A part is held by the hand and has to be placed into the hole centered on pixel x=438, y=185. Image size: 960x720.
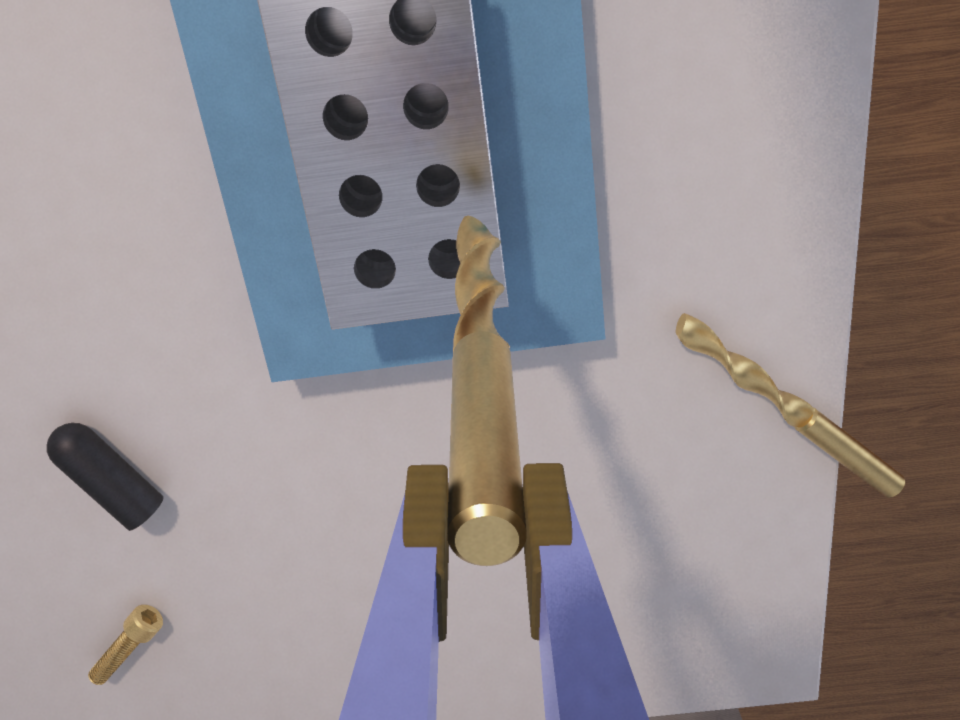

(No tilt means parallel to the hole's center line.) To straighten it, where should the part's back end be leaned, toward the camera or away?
It should be leaned toward the camera.
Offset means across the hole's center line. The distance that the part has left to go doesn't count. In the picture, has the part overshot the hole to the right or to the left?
It has overshot to the right.
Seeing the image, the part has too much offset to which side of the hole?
The right
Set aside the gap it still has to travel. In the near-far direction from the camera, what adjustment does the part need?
Move it nearer the camera.
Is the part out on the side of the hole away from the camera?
Yes
